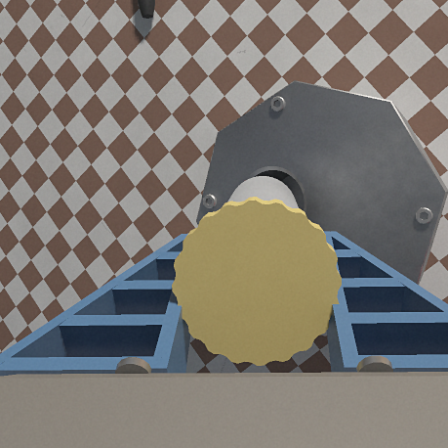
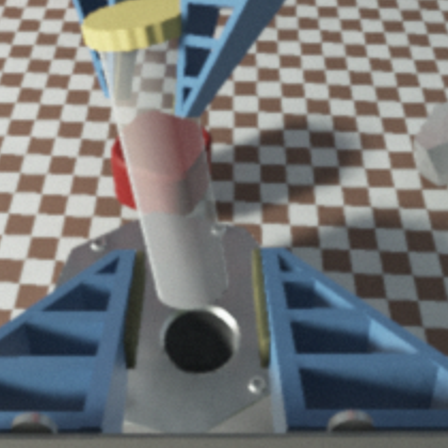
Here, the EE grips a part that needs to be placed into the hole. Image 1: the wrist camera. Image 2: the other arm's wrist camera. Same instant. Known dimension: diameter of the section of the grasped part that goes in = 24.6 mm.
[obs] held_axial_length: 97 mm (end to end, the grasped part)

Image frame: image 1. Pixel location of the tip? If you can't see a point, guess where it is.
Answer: [262, 209]
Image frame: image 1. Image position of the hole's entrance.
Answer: [271, 202]
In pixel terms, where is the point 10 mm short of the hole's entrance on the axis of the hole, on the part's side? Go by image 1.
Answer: [263, 203]
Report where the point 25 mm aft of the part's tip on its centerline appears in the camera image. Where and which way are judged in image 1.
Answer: [261, 220]
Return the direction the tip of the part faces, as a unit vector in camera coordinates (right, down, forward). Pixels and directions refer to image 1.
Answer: [0.03, -0.13, 0.99]
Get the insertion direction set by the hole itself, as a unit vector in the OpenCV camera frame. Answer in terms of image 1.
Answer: [0.36, -0.03, 0.93]
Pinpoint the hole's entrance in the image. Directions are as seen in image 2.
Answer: [199, 338]
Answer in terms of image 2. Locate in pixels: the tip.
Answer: [193, 288]
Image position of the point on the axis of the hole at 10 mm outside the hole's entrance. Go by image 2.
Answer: [200, 323]
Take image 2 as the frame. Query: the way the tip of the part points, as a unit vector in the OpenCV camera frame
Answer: [0.17, 0.84, 0.51]
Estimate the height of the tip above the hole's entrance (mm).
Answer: 25.1 mm
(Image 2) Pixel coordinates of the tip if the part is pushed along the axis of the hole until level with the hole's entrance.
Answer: [192, 326]
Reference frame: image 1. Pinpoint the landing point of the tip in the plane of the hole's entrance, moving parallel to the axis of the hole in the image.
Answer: [283, 207]
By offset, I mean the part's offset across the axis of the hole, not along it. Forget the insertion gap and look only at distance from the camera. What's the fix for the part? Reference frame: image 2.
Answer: Move it toward the camera.
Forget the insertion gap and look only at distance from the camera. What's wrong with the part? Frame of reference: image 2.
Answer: Too far from the camera.
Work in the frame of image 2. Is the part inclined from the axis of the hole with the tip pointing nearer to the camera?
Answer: yes
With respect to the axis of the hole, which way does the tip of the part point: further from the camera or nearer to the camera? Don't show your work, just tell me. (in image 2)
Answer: nearer
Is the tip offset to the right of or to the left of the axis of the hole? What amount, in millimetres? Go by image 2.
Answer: left, 2.9 mm
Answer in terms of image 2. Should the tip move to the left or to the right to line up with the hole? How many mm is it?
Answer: right, 2.9 mm
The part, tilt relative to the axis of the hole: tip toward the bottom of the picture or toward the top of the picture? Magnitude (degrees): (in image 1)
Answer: up, 8°
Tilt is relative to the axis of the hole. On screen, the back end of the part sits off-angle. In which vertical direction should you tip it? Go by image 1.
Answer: Up
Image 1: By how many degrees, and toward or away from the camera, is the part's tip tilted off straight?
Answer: 19 degrees, away from the camera.
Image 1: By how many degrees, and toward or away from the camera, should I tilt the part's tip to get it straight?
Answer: 19 degrees, toward the camera.
